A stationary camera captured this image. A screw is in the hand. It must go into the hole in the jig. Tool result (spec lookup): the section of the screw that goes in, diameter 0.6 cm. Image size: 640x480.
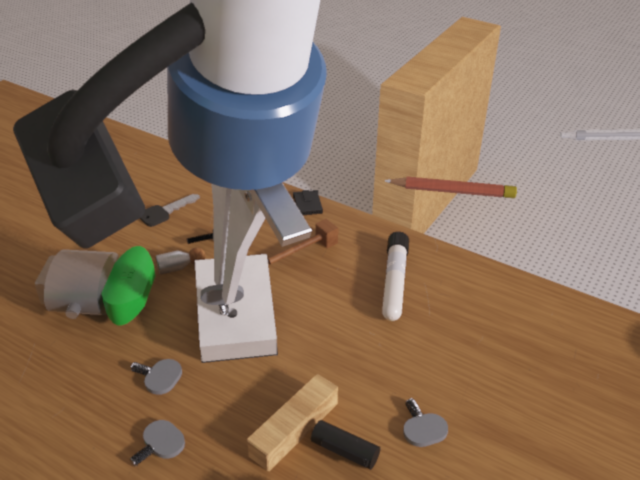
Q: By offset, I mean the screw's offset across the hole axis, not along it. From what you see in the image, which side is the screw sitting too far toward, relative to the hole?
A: The left

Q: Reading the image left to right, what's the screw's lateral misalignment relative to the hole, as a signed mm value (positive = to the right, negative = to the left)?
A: -5 mm
